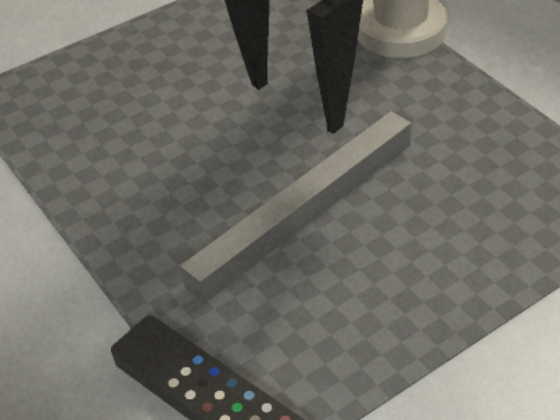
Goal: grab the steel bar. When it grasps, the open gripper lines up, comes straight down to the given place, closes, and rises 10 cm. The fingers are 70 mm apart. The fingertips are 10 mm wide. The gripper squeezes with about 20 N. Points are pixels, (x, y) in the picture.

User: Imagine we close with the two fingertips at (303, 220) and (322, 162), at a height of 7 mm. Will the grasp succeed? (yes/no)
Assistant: no
